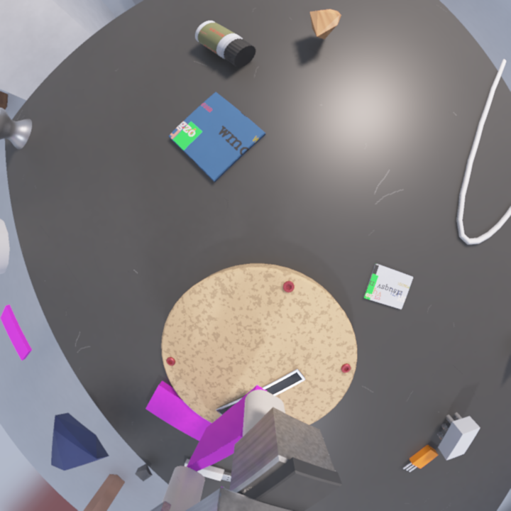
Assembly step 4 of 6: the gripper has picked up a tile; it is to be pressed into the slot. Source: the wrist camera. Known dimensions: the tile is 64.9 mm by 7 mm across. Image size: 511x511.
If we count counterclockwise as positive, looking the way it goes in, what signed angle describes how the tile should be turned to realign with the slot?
-19°
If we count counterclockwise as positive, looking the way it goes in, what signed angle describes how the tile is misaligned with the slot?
19°
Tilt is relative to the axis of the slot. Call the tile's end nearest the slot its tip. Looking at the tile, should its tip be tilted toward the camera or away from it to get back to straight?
away
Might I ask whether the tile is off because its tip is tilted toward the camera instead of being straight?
Yes
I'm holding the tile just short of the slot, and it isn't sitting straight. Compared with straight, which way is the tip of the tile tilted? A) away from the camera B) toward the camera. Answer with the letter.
B
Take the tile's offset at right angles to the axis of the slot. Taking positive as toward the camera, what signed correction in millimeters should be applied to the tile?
+5 mm
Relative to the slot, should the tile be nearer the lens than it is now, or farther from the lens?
Nearer
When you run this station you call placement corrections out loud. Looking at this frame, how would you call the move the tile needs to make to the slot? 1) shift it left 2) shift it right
2
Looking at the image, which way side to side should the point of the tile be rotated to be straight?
Left
